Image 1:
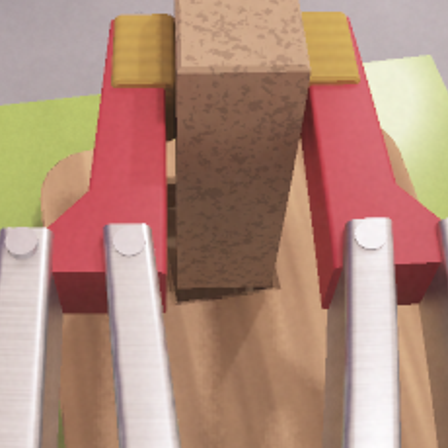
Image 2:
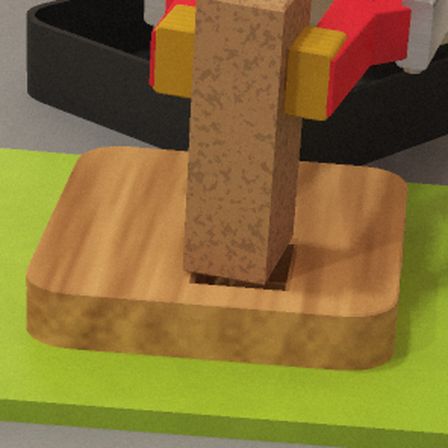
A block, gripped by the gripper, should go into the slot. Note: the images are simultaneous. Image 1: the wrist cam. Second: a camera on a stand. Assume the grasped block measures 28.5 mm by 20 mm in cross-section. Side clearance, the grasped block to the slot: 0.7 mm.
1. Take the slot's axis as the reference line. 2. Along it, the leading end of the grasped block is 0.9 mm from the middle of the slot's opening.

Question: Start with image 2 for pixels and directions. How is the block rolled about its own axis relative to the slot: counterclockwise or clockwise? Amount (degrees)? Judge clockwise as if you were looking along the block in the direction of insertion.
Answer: Clockwise, 9°

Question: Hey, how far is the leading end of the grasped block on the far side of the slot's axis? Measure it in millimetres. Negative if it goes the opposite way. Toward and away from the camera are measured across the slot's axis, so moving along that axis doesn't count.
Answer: 0.7

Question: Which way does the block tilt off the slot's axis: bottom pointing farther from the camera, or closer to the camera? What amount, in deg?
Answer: Farther, 2°

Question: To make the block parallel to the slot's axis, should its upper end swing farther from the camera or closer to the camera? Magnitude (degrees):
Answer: Farther, 2°
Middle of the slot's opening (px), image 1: (213, 233)
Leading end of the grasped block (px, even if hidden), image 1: (221, 231)
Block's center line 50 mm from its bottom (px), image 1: (232, 81)
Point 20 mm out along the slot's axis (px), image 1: (220, 184)
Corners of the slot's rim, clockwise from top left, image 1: (155, 183), (245, 171), (274, 285), (177, 300)
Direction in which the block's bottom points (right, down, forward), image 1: [0.04, 0.68, 0.73]
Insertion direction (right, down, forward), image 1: [0.01, 0.65, 0.76]
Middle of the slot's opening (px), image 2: (245, 260)
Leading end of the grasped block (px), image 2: (238, 255)
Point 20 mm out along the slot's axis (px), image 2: (248, 183)
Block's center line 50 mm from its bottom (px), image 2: (251, 60)
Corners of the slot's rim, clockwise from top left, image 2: (208, 233), (294, 240), (284, 288), (194, 281)
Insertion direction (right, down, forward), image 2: [-0.10, 0.88, 0.47]
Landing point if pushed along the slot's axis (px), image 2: (238, 258)
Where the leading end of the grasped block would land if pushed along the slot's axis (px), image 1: (221, 234)
